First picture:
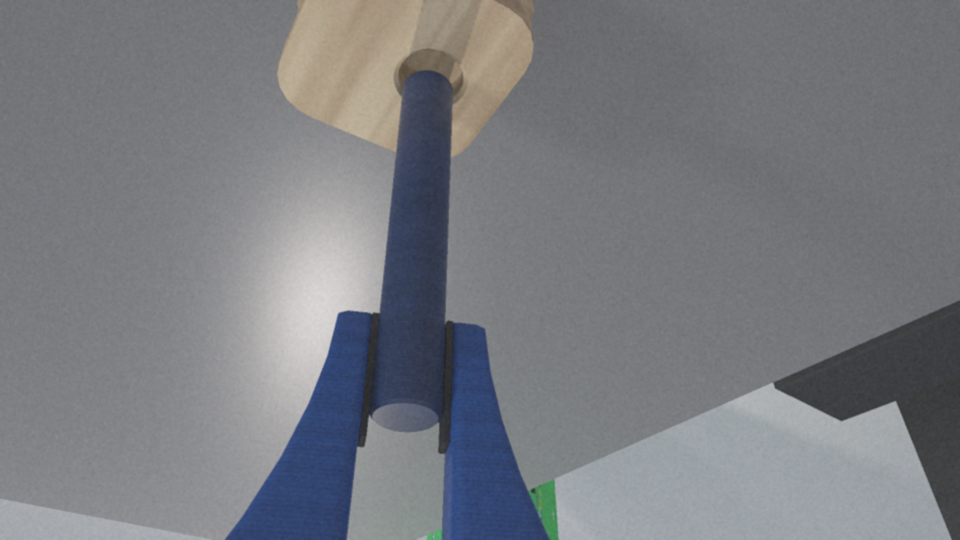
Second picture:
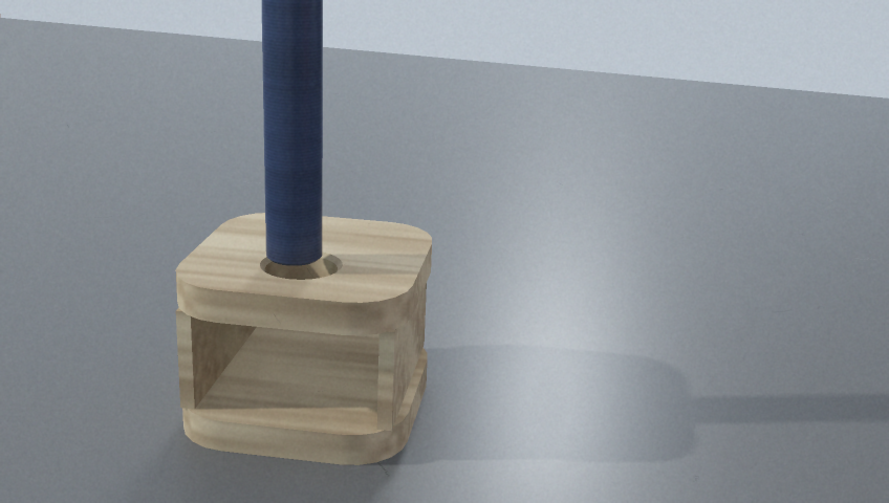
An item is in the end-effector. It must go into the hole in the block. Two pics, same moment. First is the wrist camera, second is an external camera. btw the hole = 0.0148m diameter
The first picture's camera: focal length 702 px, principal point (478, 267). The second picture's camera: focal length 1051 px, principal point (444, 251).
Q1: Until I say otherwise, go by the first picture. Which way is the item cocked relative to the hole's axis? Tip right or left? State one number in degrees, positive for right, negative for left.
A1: 0
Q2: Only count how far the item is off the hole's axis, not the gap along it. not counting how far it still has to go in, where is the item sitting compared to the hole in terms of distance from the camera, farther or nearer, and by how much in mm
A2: farther, 1.4 mm
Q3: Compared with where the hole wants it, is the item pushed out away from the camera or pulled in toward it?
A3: Pushed out
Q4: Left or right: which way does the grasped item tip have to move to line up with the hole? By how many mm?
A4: right, 0.5 mm
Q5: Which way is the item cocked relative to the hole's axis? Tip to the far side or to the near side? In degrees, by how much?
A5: 0°
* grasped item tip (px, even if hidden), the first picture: (428, 89)
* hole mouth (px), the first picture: (430, 80)
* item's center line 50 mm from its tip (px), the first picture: (416, 263)
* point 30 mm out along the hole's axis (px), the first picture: (424, 174)
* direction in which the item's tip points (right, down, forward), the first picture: [0.00, -0.79, 0.61]
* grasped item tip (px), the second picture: (294, 256)
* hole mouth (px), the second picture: (301, 264)
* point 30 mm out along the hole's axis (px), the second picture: (300, 120)
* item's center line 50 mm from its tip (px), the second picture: (292, 7)
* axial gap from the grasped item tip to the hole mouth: 1.5 mm
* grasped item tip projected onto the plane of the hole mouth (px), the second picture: (294, 263)
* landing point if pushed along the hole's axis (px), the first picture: (428, 85)
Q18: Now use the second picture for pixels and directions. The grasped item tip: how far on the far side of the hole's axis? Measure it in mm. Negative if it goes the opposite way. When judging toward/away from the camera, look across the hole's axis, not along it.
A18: +0.3
